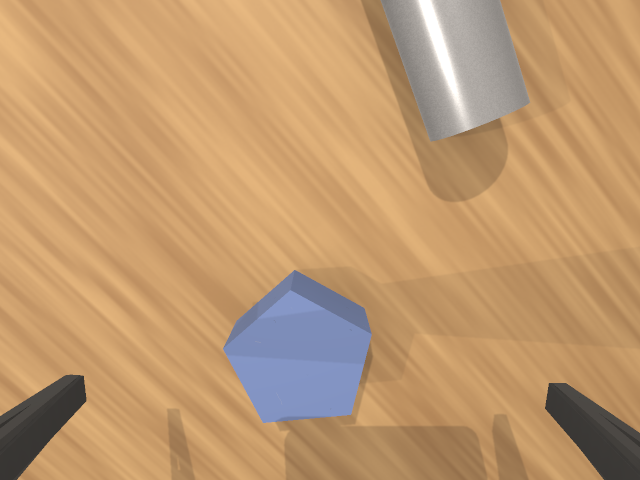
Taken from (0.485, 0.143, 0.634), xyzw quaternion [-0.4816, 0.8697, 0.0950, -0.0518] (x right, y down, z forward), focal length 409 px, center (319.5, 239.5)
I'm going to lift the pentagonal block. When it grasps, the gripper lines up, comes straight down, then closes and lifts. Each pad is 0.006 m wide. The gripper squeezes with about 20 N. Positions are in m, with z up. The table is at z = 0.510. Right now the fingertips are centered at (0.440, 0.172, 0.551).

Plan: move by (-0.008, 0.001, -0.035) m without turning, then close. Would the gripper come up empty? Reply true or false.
false
